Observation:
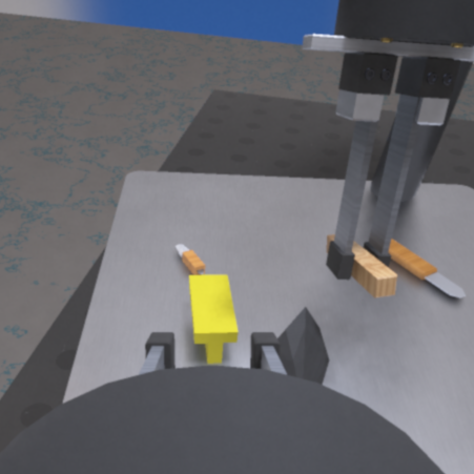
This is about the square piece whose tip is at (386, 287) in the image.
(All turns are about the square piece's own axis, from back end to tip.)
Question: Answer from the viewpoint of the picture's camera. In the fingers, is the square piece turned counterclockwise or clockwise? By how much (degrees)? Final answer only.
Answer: Counterclockwise, 8°
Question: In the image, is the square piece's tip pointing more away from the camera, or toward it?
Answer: Toward
